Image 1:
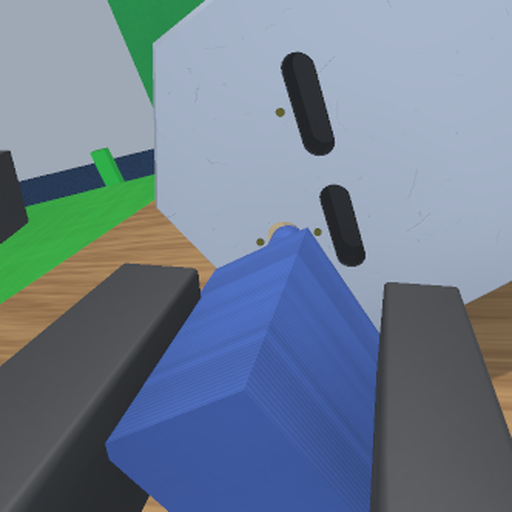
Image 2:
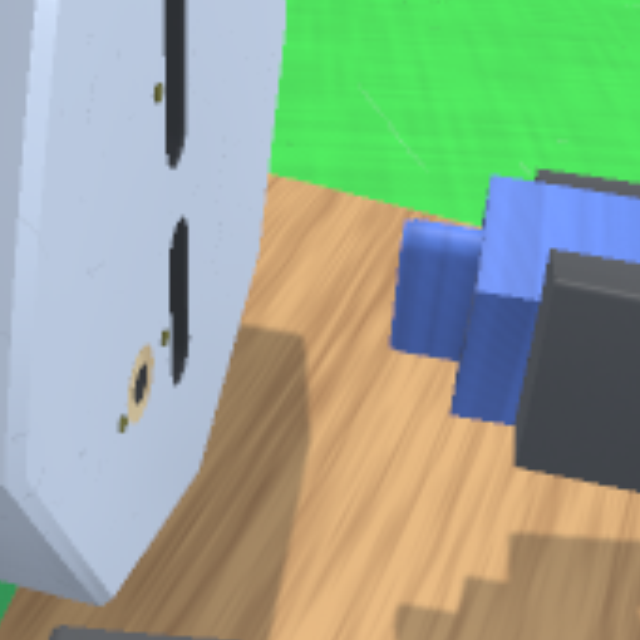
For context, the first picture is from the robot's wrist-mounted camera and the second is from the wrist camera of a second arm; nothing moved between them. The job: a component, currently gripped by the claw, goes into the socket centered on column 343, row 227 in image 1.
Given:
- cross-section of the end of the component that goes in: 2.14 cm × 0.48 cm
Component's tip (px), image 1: [313, 270]
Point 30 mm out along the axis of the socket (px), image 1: [321, 323]
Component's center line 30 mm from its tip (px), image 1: [255, 462]
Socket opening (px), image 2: [179, 304]
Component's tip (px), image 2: [397, 287]
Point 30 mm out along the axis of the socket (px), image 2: [425, 346]
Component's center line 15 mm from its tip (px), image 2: [527, 308]
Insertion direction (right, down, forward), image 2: [-0.97, -0.16, 0.19]
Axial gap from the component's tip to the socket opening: 25.7 mm
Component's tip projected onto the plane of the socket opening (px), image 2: [178, 251]
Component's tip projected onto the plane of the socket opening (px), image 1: [335, 200]
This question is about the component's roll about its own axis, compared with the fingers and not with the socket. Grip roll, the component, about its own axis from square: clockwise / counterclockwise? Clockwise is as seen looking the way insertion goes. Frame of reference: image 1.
Counterclockwise
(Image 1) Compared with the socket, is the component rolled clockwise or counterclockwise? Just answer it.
Counterclockwise
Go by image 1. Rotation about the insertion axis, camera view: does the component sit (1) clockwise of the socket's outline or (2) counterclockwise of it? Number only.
2
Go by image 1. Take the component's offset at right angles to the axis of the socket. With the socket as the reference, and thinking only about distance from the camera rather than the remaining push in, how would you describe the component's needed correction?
Further from the camera
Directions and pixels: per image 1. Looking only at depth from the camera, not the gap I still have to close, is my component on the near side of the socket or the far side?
It's on the near side.
